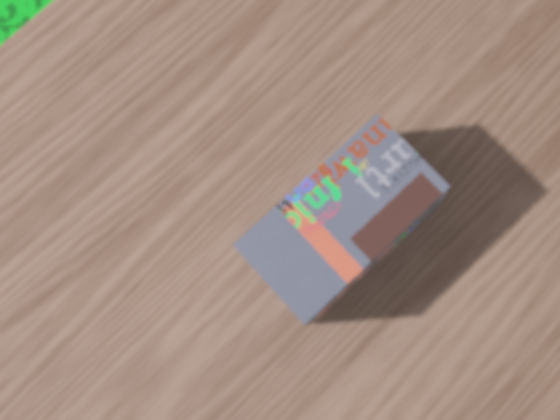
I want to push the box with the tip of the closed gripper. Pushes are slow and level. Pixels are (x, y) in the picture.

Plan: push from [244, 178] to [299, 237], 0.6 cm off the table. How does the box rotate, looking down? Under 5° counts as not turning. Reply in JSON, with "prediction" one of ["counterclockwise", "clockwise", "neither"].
{"prediction": "counterclockwise"}
